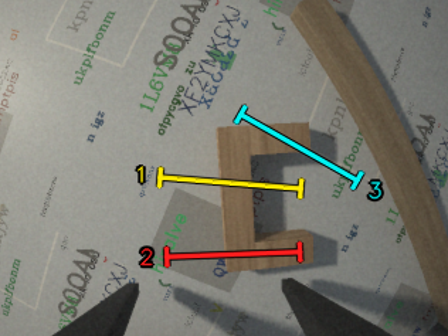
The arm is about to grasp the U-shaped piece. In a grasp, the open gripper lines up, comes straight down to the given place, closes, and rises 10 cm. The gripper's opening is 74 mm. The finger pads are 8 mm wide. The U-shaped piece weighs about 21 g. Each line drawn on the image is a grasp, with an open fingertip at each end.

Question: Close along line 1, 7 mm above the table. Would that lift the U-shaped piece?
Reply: Yes.
